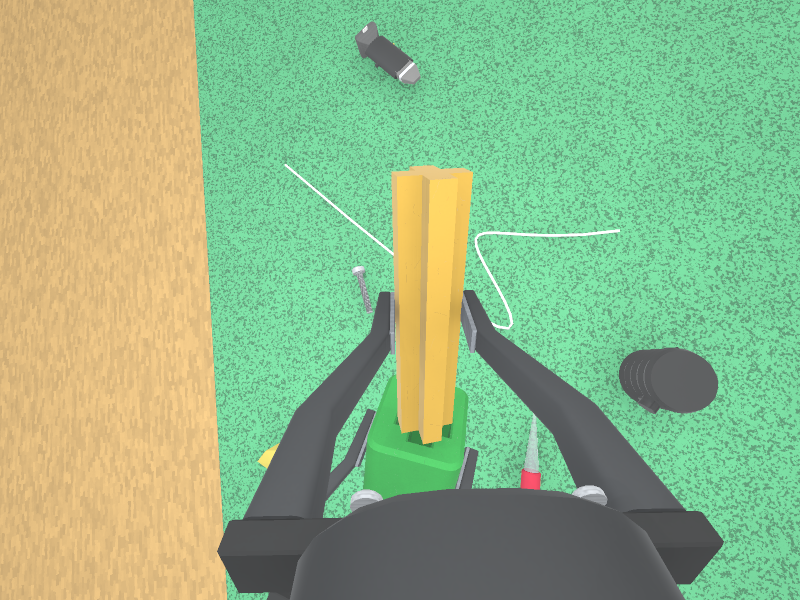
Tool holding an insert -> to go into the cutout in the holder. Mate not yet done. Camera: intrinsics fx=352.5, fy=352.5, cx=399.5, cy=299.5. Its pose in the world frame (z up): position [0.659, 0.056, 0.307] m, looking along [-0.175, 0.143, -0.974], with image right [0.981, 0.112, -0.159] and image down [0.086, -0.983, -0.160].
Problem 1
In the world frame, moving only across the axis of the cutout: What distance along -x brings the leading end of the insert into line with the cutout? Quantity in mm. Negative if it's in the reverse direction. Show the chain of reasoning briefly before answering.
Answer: Move right ≈ -0.2 mm, along [0.99, -0.11, -0.05]
Move farther from the camera ≈ 8.7 mm, along [0.02, 0.62, -0.78]
x: -0.2 × 0.99 + 8.7 × 0.02 = 0.0 mm
Final answer: 0.0
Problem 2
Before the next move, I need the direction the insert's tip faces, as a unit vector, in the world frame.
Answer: [0.00, -0.78, -0.62]
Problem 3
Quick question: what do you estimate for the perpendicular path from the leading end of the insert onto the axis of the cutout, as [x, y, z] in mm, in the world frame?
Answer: [0.0, 5.4, -6.8]
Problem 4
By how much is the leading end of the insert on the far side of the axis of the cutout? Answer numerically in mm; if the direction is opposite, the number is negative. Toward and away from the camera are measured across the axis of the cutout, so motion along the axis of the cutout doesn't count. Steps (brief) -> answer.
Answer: Tip at [424, 421], cutout at [424, 420]
Gap along the axis ≈ 9.6 mm
Pushed straight in, it lands at [422, 433]
Its miss has a component of 13.3 px closer to the camera
Scale that way ≈ 1.54 px/mm
Offset = 13.3 / 1.54 = 8.6 mm
Final answer: -8.6
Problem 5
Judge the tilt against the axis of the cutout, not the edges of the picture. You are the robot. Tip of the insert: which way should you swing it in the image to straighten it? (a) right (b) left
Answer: b
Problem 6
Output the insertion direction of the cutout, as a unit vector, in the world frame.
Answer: [-0.12, -0.78, -0.62]
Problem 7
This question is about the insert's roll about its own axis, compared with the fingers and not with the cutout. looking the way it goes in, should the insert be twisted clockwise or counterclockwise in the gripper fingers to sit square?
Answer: clockwise
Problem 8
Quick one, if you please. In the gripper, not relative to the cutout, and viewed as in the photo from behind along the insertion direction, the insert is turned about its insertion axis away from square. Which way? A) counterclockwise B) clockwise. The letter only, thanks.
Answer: A
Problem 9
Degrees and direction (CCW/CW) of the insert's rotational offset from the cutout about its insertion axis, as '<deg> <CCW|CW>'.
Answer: 25 CCW
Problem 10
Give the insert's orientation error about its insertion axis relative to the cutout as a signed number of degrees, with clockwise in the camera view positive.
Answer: -25°
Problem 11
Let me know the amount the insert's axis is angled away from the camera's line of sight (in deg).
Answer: 41°
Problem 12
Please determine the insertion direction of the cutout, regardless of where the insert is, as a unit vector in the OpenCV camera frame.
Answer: [-0.10, 0.85, 0.51]
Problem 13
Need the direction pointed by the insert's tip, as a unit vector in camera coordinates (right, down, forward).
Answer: [0.02, 0.87, 0.49]
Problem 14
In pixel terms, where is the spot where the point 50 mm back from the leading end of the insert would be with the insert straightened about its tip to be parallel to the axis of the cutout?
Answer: [440, 342]
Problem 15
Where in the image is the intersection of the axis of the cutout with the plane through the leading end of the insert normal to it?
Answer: [426, 408]
